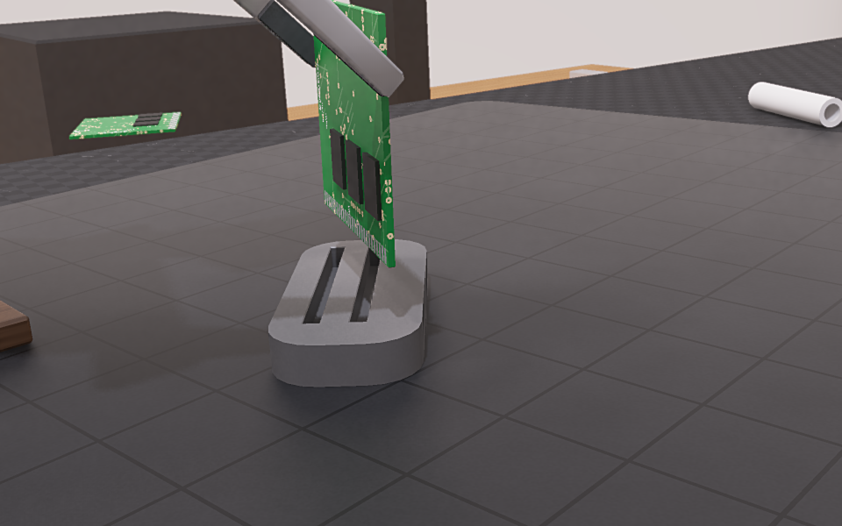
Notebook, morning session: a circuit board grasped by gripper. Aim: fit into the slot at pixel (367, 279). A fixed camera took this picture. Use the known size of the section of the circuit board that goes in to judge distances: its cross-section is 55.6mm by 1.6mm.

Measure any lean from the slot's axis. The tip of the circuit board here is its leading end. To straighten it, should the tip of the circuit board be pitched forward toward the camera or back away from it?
The tip should be pitched forward toward the camera.
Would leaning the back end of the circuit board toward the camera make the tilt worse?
Yes
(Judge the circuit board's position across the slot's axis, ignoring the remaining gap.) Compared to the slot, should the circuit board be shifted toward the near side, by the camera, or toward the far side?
Toward the far side, 5.7 mm.
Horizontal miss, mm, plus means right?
-2.1 mm
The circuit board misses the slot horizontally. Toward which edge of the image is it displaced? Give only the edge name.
left
